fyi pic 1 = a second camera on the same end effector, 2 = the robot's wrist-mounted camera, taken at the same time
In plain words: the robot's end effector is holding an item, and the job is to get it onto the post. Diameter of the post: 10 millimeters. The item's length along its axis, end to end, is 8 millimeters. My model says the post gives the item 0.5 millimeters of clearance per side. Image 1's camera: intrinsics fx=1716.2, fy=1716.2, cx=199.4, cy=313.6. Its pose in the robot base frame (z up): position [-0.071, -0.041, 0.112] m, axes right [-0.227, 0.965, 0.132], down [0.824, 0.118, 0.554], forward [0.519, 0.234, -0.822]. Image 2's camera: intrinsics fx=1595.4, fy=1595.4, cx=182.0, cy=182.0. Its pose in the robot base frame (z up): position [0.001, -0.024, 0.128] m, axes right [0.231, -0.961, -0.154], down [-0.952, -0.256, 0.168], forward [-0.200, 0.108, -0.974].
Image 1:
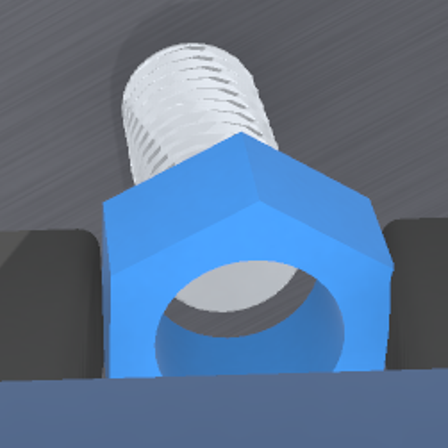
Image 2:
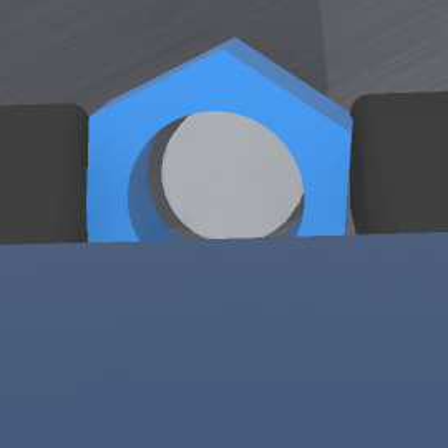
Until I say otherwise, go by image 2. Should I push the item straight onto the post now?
Yes. It's lined up and straight, so push it straight on.
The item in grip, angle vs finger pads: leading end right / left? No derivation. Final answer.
Right
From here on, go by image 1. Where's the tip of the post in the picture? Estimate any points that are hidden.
[229, 249]
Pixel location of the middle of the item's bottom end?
[232, 263]
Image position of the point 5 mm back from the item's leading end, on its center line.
[242, 308]
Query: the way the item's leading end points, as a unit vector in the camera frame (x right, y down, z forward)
[-0.10, -0.55, 0.83]
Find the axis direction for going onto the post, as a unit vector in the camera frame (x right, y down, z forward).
[-0.13, -0.55, 0.82]
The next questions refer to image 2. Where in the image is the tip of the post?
[231, 175]
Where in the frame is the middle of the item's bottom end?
[228, 175]
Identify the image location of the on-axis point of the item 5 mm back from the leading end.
[221, 189]
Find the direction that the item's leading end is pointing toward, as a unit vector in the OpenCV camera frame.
[0.12, -0.18, 0.98]
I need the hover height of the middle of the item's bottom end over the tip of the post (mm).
1.3
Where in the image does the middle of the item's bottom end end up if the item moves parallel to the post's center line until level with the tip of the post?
[231, 172]
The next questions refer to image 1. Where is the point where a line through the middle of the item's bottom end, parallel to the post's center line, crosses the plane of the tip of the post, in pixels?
[229, 252]
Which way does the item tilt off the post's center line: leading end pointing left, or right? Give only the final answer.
Right
